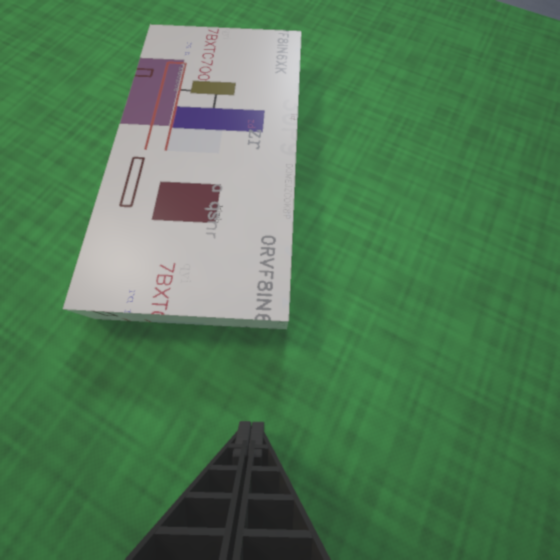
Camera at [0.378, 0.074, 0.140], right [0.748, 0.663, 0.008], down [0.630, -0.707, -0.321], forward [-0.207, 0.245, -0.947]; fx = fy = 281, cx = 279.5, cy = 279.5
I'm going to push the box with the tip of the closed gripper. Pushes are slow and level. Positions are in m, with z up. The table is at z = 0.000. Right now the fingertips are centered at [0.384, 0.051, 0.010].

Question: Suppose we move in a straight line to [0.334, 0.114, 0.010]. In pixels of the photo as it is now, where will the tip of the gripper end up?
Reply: [265, 251]

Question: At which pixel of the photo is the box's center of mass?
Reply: [210, 158]

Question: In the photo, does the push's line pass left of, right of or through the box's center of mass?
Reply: Right of it

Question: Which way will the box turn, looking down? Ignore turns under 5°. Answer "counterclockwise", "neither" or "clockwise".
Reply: counterclockwise
